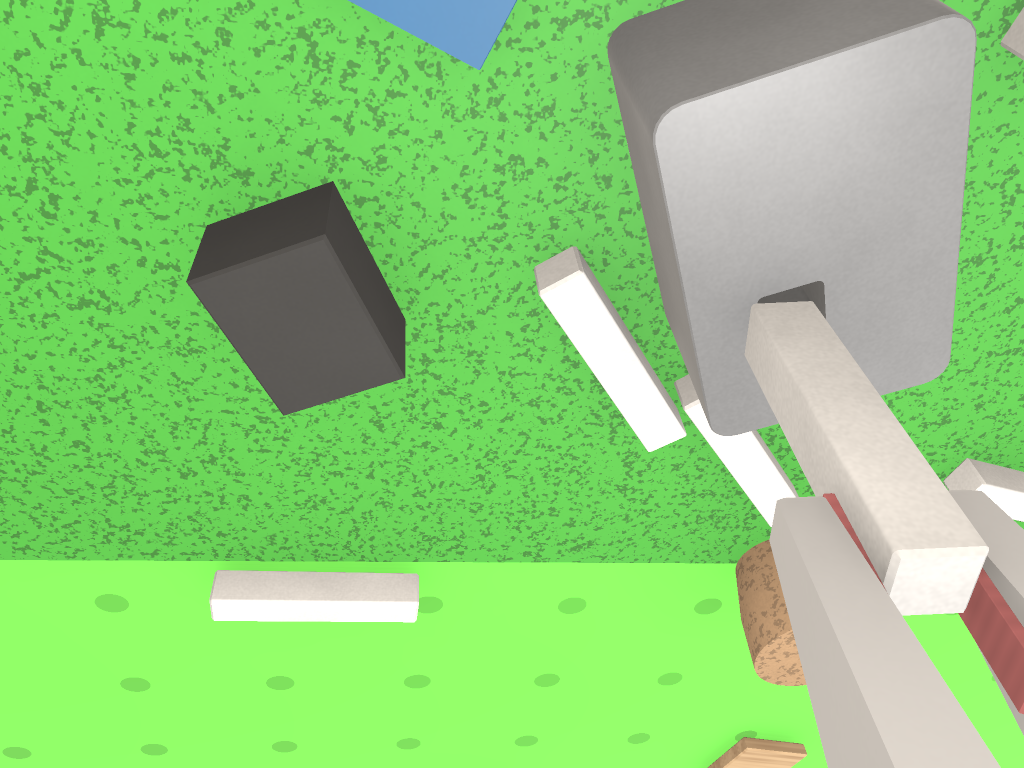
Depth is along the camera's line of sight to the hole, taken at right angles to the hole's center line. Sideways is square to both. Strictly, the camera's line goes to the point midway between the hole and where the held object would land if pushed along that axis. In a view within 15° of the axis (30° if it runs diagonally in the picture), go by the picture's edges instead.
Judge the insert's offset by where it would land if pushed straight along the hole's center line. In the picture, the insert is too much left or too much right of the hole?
Too much left
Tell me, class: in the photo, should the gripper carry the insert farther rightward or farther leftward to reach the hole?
It should carry it farther rightward.
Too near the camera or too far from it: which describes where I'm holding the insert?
Too near the camera.
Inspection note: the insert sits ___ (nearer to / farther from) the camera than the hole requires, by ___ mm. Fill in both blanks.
Nearer to, 3.2 mm
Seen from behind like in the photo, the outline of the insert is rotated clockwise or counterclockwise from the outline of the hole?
clockwise
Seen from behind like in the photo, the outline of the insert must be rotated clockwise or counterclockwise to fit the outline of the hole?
counterclockwise
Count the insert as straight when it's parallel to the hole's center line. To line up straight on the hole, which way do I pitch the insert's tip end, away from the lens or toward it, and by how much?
Toward the lens, 9°
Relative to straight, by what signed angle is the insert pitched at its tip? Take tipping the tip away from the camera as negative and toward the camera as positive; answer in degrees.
-9°
